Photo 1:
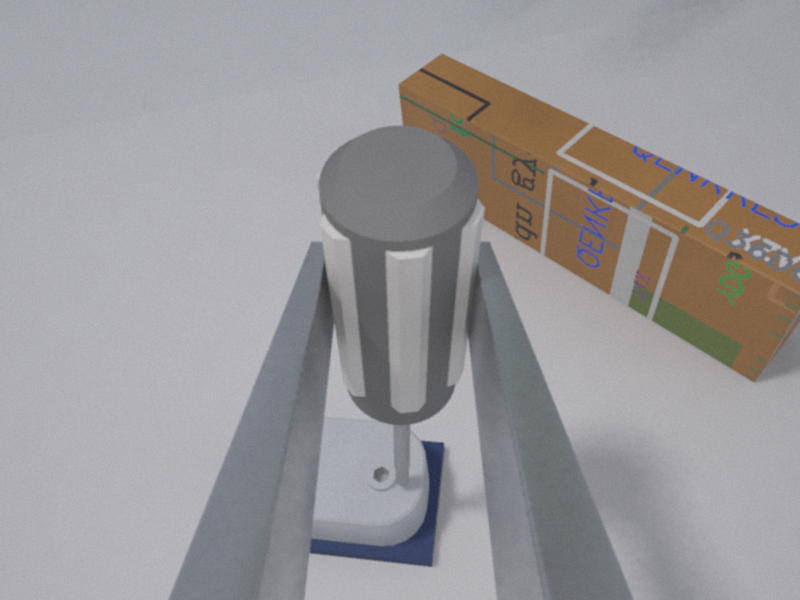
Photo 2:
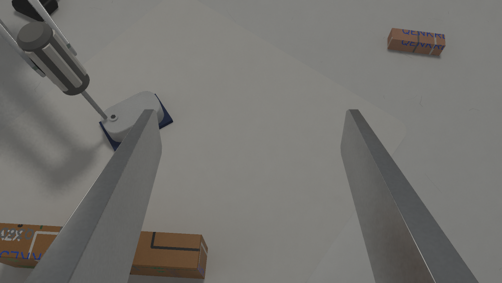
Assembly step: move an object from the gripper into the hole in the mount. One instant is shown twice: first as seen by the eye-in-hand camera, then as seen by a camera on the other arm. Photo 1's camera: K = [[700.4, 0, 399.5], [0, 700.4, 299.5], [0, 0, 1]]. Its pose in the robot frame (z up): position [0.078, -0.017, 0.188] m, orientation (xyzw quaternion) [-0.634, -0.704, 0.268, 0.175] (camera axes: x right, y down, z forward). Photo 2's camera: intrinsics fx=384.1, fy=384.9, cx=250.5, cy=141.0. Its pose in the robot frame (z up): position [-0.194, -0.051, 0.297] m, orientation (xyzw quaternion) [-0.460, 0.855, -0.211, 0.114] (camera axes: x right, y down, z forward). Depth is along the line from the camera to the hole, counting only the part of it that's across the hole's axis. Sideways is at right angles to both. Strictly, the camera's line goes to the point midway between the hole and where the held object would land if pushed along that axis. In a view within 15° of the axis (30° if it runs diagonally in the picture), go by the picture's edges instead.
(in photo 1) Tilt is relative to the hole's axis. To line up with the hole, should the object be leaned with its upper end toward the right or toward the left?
Its upper end should be leaned toward the left.

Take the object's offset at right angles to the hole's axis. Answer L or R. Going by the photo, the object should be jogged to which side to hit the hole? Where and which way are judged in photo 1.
L

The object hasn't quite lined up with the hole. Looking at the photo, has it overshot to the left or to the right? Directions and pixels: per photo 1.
It has overshot to the right.

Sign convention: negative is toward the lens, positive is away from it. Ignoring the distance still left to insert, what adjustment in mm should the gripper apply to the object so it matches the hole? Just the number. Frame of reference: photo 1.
3.5

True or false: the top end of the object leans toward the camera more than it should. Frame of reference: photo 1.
True
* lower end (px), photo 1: [402, 480]
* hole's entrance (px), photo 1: [381, 474]
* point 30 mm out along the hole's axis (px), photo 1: [365, 419]
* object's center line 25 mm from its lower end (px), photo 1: [401, 436]
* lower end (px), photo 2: [105, 117]
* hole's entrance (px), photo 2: [113, 116]
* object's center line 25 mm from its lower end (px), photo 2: [92, 102]
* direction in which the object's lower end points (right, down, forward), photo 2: [0.07, 0.42, 0.90]
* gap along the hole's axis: 1.3 mm
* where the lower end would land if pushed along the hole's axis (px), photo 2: [106, 118]
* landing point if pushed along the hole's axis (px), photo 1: [402, 482]
